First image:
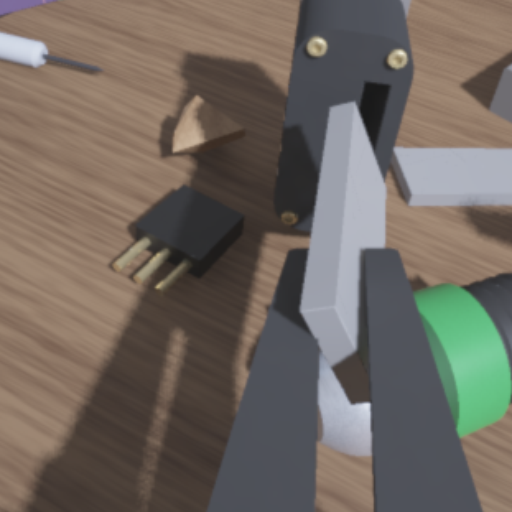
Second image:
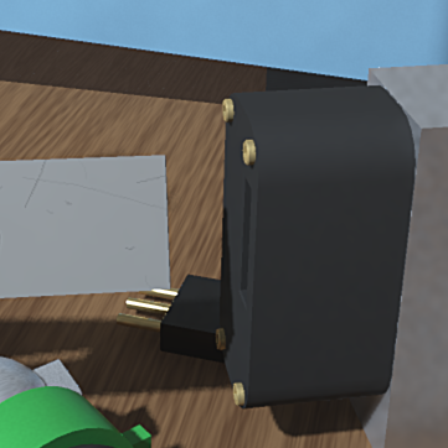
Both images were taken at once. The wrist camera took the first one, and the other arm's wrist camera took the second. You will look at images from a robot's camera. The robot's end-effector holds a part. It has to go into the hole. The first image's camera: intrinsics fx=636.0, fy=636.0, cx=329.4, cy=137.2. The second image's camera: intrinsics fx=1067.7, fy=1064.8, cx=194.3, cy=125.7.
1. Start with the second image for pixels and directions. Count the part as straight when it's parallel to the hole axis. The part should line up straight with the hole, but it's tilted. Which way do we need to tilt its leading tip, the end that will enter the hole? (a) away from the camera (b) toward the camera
a
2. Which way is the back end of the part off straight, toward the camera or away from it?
Away from the camera, by 3°.
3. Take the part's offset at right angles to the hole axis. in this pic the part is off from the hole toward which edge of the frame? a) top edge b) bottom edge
a
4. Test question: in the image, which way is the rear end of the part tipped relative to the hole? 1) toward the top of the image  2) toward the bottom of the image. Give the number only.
1
